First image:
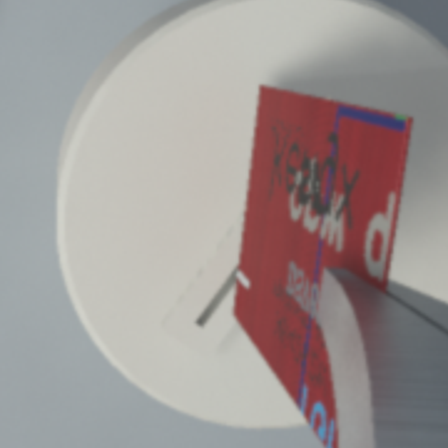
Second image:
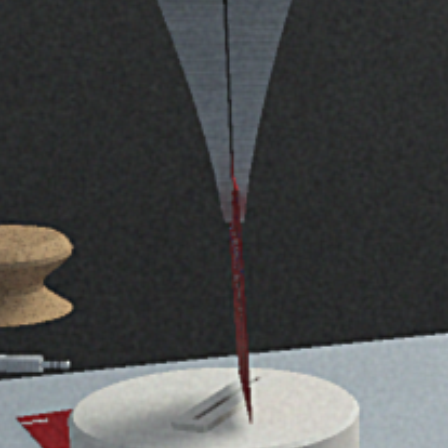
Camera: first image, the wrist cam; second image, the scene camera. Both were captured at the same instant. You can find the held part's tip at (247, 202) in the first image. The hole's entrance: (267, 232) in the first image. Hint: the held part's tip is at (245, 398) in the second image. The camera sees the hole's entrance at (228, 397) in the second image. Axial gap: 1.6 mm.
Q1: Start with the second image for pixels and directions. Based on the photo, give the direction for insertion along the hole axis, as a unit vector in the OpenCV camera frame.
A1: [-0.01, 0.93, 0.36]
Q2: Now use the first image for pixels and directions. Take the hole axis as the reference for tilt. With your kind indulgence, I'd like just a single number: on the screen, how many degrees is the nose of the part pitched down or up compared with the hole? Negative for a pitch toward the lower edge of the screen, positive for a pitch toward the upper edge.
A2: -3°
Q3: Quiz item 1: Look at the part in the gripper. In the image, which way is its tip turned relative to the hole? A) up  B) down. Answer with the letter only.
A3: B
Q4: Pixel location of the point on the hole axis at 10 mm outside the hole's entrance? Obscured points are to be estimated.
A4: (276, 244)
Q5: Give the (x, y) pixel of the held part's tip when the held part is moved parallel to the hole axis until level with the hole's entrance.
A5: (245, 200)
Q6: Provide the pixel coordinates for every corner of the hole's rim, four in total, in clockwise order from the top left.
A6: (334, 132), (342, 138), (202, 328), (194, 322)
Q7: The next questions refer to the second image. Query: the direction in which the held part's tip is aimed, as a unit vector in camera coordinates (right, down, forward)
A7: [-0.01, 0.91, 0.41]
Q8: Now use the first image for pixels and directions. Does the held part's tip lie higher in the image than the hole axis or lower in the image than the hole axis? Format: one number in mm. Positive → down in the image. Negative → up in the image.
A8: -8
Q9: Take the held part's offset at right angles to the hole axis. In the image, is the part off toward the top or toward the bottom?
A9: Top
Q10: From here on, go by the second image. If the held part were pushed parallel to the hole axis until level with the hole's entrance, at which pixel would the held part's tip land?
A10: (245, 402)
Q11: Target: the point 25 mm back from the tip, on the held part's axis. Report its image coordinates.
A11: (241, 335)
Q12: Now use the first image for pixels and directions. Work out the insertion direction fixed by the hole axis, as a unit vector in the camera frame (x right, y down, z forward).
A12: [-0.08, -0.26, 0.96]
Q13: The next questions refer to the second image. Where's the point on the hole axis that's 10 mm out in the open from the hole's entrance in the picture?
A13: (226, 372)
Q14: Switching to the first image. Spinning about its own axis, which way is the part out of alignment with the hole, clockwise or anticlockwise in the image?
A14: It's out anticlockwise.
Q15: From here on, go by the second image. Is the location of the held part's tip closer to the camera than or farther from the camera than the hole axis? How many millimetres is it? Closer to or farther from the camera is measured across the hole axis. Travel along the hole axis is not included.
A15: 7 mm closer
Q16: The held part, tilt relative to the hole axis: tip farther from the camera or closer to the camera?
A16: farther
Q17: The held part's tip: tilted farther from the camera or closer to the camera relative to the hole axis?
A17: farther
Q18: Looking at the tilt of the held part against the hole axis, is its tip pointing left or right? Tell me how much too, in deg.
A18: 1 deg right
